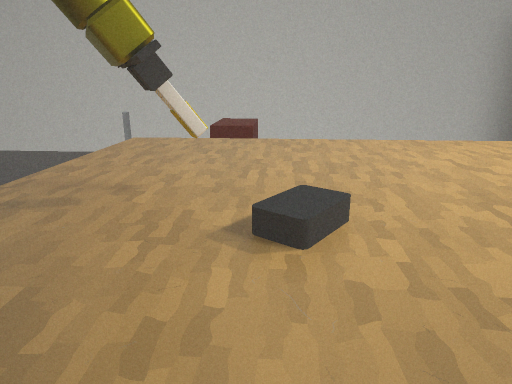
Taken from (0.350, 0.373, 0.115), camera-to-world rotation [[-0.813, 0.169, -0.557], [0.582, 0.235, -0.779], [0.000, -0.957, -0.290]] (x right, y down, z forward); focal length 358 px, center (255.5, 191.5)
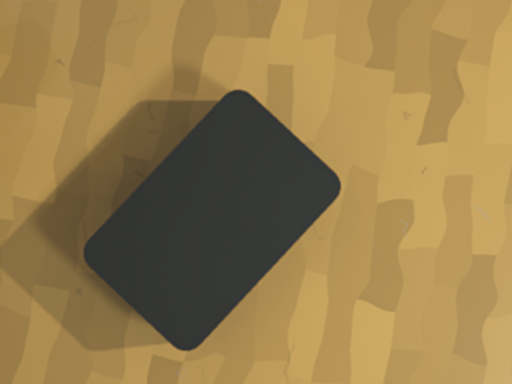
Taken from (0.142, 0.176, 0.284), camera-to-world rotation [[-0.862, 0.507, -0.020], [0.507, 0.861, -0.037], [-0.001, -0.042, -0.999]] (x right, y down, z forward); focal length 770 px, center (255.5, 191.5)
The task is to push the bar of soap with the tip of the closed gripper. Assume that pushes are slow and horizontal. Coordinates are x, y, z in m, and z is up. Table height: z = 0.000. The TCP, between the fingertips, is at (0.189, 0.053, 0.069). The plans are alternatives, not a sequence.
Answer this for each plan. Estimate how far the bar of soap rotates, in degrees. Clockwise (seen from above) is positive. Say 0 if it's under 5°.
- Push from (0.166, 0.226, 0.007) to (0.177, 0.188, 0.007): 24
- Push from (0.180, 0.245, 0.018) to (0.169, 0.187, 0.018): 16
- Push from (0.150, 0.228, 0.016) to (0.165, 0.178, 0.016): 30
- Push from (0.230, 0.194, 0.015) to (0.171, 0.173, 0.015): 0
